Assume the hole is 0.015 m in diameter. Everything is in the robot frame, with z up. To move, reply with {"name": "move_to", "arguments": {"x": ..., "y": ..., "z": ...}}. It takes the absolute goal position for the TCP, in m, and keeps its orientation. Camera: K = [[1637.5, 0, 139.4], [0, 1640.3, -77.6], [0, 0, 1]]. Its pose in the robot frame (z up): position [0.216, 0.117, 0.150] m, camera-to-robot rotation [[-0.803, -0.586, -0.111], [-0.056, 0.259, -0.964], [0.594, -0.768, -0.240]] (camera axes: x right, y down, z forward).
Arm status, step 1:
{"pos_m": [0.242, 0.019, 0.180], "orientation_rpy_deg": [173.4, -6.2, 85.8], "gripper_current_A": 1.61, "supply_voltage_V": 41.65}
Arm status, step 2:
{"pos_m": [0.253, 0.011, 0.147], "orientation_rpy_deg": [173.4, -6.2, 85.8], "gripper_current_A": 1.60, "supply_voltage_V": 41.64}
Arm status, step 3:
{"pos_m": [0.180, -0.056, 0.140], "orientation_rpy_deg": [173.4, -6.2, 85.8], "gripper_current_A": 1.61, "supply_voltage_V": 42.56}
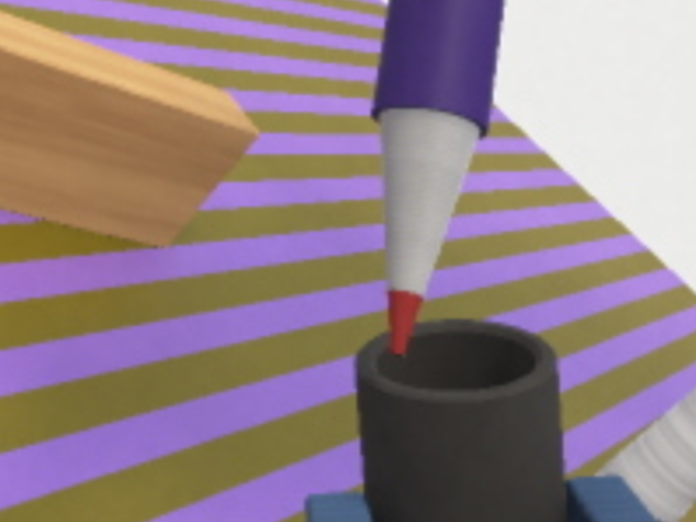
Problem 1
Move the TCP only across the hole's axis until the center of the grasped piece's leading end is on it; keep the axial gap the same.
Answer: {"name": "move_to", "arguments": {"x": 0.175, "y": -0.063, "z": 0.143}}

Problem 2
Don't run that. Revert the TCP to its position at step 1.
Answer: {"name": "move_to", "arguments": {"x": 0.242, "y": 0.019, "z": 0.180}}
